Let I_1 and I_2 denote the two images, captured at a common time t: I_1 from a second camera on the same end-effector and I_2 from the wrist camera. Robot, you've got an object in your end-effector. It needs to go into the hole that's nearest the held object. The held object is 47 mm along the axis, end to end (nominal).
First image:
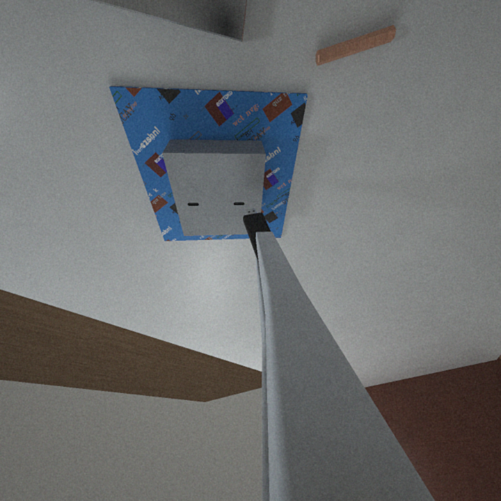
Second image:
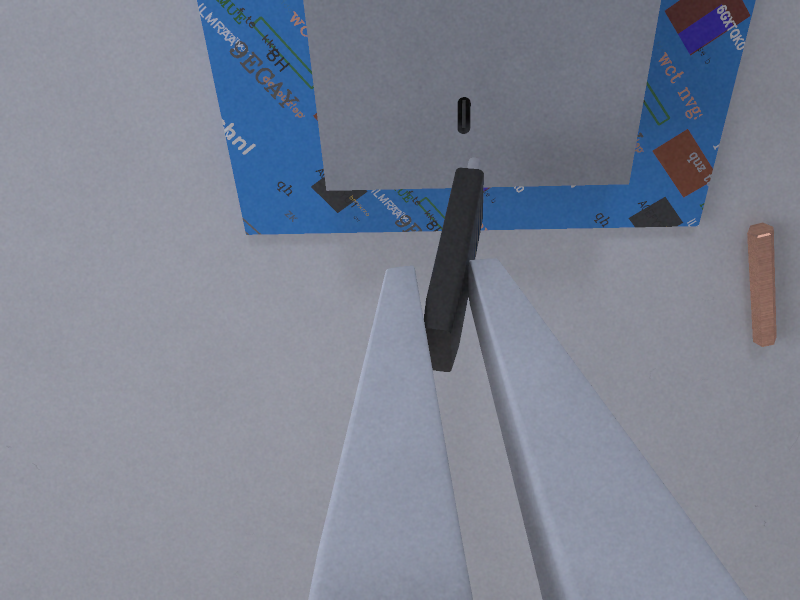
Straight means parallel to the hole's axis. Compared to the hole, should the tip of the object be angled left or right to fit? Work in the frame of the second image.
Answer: Left.

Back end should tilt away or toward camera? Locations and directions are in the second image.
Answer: toward

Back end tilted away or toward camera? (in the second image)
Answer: away

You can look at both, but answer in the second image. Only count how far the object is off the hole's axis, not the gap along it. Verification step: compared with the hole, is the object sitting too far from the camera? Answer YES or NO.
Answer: YES

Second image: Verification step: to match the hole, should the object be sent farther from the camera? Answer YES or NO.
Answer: NO

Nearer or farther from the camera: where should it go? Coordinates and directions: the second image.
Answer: nearer

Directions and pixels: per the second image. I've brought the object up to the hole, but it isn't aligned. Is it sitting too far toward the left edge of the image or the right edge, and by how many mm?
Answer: The right edge, 1.1 mm

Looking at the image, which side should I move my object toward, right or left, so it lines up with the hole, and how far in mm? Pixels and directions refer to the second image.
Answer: Left, 1.1 mm

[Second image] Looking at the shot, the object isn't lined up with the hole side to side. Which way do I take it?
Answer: Left
